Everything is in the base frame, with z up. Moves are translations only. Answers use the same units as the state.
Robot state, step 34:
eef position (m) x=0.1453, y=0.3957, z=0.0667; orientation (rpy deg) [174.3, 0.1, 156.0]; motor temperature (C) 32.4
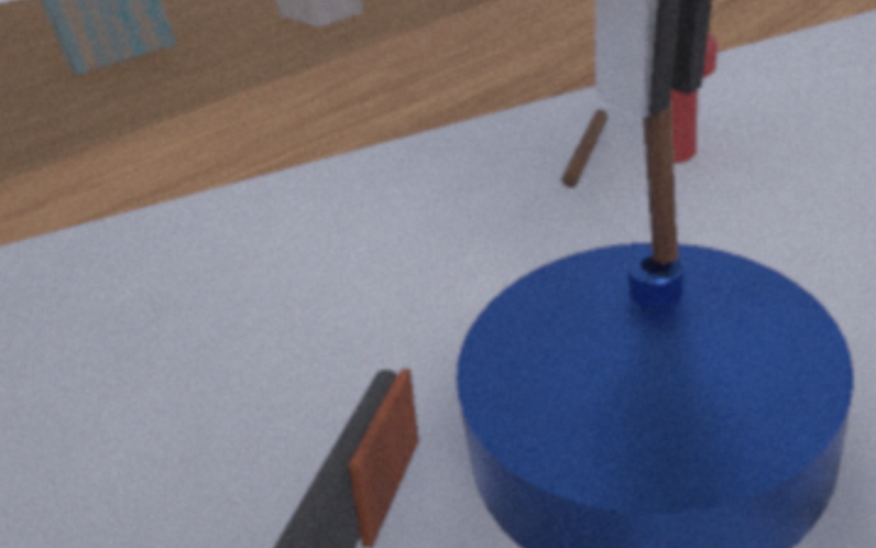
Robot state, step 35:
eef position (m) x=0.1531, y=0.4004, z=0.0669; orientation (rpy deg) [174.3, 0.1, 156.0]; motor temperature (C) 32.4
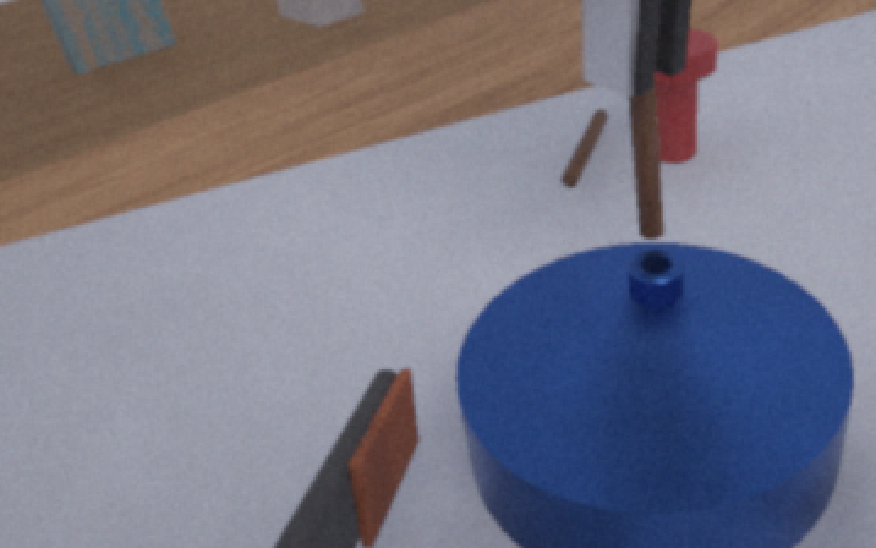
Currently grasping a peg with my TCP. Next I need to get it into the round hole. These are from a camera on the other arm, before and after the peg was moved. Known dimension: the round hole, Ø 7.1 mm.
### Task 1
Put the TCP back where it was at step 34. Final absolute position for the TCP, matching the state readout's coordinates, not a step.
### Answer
x=0.1453, y=0.3957, z=0.0667
